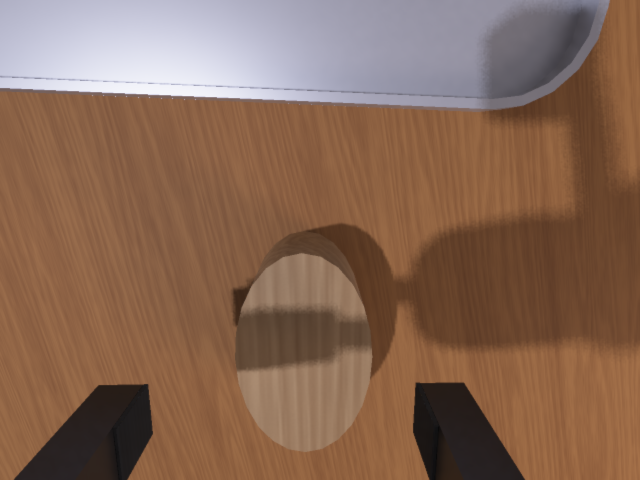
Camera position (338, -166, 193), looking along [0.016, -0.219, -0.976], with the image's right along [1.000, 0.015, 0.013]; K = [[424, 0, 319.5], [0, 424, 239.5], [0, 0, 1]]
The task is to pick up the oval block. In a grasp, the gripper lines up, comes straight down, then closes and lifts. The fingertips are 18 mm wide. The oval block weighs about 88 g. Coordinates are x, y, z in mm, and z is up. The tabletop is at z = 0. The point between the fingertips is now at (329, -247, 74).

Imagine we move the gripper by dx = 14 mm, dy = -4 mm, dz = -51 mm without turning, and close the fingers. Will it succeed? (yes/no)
yes
